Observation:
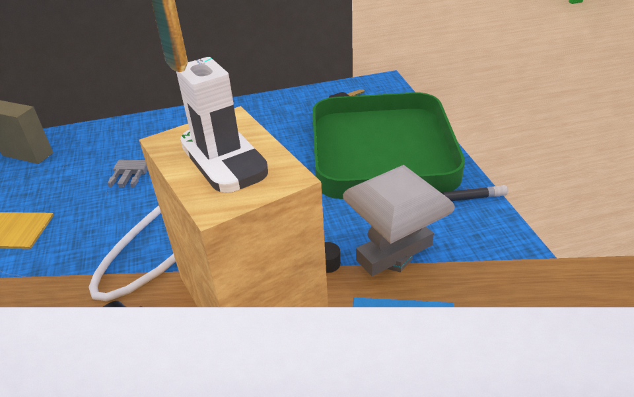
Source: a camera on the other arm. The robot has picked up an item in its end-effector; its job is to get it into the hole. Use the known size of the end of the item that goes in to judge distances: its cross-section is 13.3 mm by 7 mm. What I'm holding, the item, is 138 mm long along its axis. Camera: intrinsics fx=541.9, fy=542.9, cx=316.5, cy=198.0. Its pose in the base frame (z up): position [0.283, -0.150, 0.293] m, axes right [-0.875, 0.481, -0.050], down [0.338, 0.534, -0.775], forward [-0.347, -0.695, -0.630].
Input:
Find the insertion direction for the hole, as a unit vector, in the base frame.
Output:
[0.00, 0.00, -1.00]
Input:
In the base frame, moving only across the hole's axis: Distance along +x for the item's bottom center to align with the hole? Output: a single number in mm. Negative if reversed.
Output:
-11
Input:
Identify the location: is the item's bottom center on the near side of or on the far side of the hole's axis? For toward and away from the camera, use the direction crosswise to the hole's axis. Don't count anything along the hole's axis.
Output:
Near side
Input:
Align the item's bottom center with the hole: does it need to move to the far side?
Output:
Yes
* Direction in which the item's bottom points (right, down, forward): [0.05, 0.78, 0.63]
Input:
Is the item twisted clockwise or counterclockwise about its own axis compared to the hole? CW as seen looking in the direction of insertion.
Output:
Counterclockwise
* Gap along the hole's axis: 4 mm
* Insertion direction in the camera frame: [0.05, 0.78, 0.63]
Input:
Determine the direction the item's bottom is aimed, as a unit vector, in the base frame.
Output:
[0.00, 0.00, -1.00]
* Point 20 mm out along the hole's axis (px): [193, 32]
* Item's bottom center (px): [178, 69]
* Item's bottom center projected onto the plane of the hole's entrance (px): [179, 75]
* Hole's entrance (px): [201, 70]
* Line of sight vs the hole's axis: 65°
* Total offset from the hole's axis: 11 mm
